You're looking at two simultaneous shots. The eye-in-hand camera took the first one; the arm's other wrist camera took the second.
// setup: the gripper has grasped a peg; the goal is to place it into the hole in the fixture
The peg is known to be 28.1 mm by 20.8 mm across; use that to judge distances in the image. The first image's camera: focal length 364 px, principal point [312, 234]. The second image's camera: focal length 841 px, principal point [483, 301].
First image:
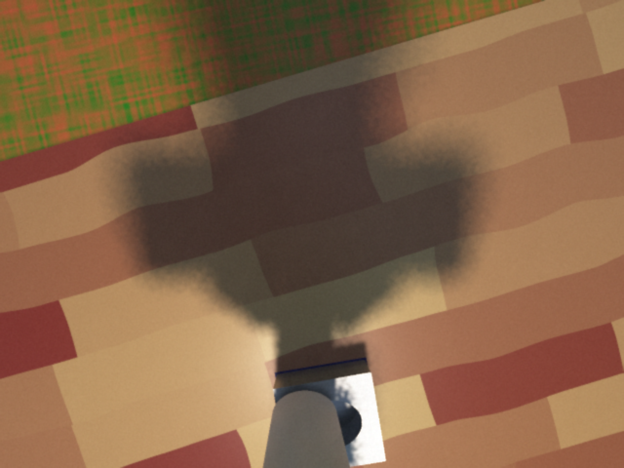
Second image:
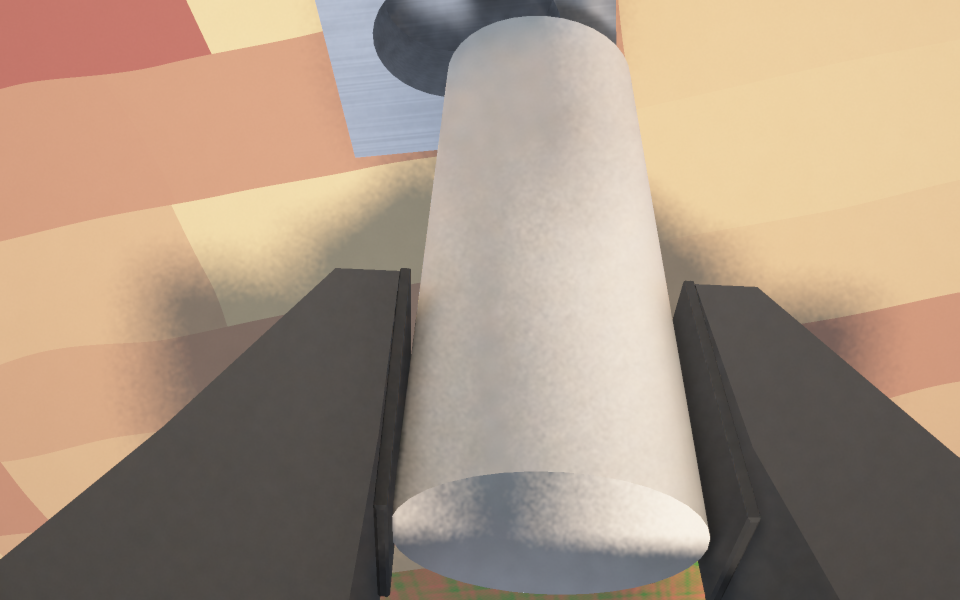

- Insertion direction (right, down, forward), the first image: [-0.01, 0.03, 1.00]
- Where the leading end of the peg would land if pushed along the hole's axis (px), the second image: [538, 71]
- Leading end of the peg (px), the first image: [304, 415]
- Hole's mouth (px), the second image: [466, 34]
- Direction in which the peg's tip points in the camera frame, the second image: [0.04, -0.70, 0.71]
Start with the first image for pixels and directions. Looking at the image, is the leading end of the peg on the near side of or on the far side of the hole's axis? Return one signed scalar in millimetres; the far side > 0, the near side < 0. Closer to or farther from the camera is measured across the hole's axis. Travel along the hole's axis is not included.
-6
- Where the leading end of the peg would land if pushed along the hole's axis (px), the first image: [304, 412]
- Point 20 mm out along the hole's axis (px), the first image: [333, 450]
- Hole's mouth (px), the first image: [330, 425]
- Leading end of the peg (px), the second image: [538, 80]
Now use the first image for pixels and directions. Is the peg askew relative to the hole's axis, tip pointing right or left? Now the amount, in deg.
2° left
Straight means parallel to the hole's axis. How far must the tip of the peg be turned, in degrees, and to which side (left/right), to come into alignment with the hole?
2 degrees, right
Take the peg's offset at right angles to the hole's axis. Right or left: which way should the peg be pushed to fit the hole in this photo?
It should be pushed to the right.
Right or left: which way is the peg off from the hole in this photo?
It's off to the left.
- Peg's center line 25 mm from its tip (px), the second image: [540, 177]
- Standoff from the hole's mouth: 3 mm
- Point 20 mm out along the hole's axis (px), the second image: [463, 100]
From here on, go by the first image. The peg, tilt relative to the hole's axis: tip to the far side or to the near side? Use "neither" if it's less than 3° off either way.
neither
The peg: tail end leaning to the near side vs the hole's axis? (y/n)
Yes
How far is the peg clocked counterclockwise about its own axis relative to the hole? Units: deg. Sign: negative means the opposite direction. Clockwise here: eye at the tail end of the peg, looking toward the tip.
-10
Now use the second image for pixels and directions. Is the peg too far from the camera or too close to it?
Too far from the camera, by 7 mm.
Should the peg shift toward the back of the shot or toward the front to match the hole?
Toward the front
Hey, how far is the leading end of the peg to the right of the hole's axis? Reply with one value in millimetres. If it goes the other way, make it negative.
11
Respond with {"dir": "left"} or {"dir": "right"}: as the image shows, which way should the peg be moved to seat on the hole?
{"dir": "left"}
